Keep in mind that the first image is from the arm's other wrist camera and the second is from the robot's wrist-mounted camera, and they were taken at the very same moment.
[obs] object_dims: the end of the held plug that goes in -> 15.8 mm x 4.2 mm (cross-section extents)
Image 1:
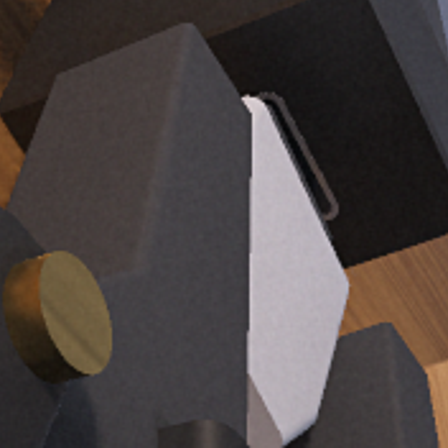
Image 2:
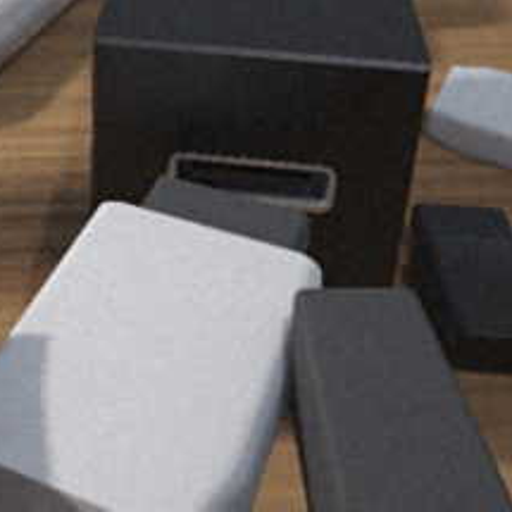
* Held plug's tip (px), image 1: [283, 179]

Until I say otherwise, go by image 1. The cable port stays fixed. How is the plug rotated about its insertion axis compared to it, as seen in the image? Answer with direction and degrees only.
counterclockwise 2 degrees
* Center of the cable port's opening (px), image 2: [250, 182]
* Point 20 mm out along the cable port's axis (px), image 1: [276, 291]
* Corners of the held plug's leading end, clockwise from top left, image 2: [160, 172], [311, 212], [308, 247], [159, 205]
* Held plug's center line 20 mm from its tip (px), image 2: [157, 354]
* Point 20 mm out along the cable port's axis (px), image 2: [249, 326]

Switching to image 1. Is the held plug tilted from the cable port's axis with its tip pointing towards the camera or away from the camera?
Away

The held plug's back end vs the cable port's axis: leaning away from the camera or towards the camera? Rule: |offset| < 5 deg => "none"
Towards
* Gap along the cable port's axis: 5.6 mm
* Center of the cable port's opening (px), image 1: [284, 163]
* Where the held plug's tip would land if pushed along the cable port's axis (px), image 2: [234, 174]
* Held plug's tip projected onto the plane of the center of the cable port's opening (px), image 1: [285, 147]
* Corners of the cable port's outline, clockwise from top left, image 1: [231, 110], [273, 95], [335, 212], [295, 225]
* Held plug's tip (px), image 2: [232, 209]

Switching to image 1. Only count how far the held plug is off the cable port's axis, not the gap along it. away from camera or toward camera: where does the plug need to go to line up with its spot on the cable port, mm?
away from camera, 2.0 mm

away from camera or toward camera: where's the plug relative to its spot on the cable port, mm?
toward camera, 2.0 mm

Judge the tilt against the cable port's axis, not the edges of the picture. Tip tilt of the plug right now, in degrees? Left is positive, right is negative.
-8°
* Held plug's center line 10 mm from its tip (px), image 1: [265, 218]

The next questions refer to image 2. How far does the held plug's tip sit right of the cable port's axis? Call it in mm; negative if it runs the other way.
-1.8

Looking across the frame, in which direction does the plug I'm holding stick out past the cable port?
To the left.
